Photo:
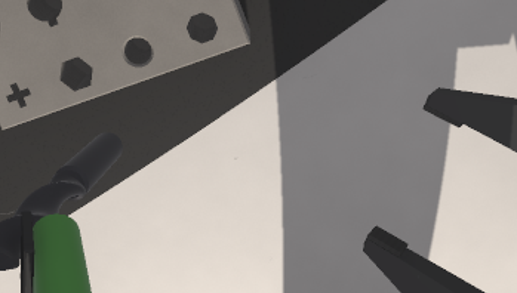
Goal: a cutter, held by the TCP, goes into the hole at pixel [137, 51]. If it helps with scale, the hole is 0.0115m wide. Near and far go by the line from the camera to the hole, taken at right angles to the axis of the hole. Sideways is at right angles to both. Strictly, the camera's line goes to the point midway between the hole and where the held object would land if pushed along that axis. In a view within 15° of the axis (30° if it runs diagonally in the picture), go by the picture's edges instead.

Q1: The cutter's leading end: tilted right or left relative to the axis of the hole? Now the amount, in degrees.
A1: 7 deg right

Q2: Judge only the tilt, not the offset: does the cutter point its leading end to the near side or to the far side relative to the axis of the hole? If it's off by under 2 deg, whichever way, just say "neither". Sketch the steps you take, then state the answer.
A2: If it were straight, the cutter would be seen about 26° from end-on
It's seen about 20° from end-on
Its rear end leans 26 - 20 = 6° to the near side, so its leading end points to the far side
Final answer: far side

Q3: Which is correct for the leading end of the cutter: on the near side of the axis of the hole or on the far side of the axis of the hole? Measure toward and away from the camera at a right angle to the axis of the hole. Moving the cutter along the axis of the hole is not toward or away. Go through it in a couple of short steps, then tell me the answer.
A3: Leading end at (108, 146), hole at (137, 51)
Gap along the axis ≈ 59.5 mm
Pushed straight in, it lands at (134, 90)
Its miss has a component of 36.6 px to the far side
Scale that way ≈ 2.28 px/mm
Offset = 36.6 / 2.28 = 16.1 mm
Final answer: far side
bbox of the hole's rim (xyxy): [123, 38, 151, 65]
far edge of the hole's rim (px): (132, 63)
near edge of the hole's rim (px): (143, 39)
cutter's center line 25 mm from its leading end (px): (89, 165)
